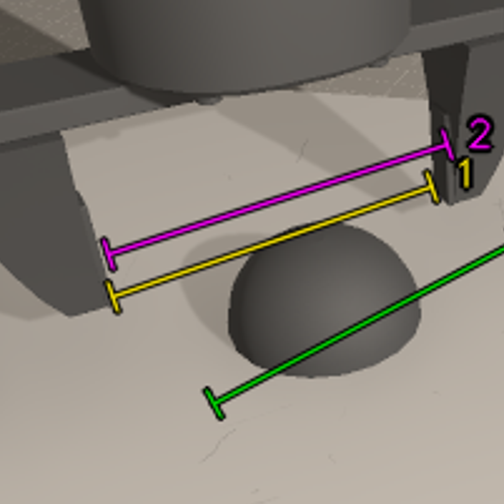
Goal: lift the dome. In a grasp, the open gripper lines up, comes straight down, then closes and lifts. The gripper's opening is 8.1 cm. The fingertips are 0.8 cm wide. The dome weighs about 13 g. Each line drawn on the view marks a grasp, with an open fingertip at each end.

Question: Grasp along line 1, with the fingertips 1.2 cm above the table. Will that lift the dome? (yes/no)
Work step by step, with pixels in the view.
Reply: Open fingertips: (112, 296) and (431, 186)
Way in: clear.
The fingers overlap it by 0.4 cm from their tips.
They only catch its edge, so the first finger pushes it aside.
Answer: no
